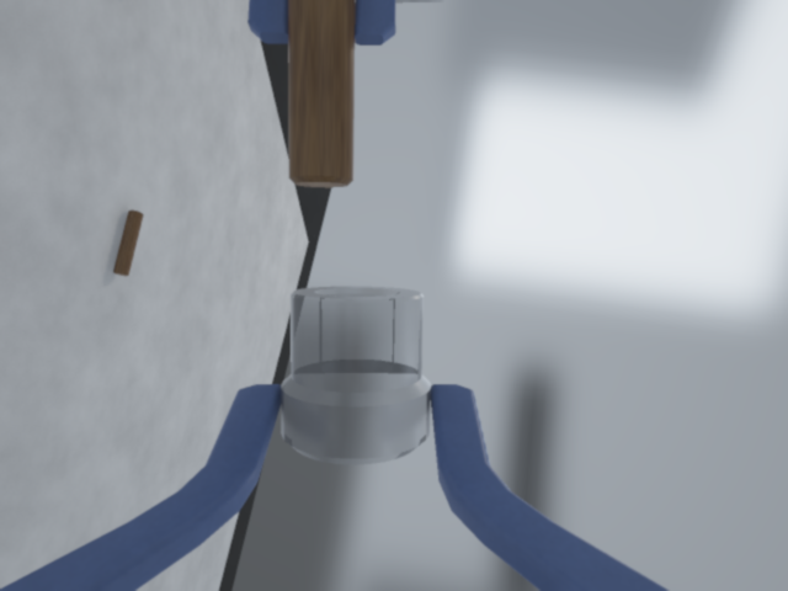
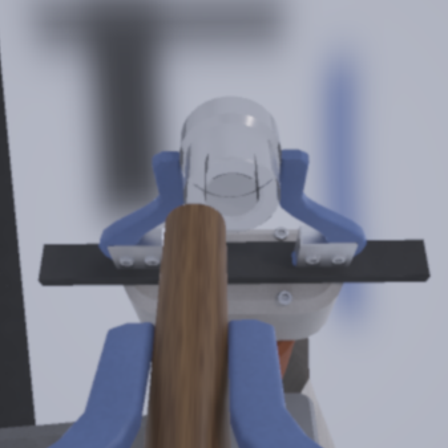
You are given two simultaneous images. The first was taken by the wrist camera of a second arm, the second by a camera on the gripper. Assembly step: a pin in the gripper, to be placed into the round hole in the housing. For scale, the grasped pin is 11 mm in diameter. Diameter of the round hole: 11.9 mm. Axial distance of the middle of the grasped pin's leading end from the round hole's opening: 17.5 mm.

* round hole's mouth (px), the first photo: [357, 291]
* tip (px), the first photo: [321, 184]
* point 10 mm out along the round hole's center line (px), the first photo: [358, 228]
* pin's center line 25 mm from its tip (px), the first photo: [321, 32]
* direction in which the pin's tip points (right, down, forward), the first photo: [-0.02, 0.99, 0.11]
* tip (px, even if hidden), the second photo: [195, 223]
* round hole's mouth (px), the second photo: [232, 198]
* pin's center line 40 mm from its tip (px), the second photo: [188, 429]
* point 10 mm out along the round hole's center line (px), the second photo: [233, 229]
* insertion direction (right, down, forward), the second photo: [-0.01, -0.67, 0.74]
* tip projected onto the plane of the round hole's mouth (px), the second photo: [197, 165]
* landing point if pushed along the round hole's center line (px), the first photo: [321, 286]

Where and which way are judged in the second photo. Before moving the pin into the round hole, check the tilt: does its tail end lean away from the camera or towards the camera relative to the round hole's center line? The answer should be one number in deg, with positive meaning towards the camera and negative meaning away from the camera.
0

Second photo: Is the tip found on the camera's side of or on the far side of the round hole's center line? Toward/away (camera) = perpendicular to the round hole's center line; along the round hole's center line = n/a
camera's side

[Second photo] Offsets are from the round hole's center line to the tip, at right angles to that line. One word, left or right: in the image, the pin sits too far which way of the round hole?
left
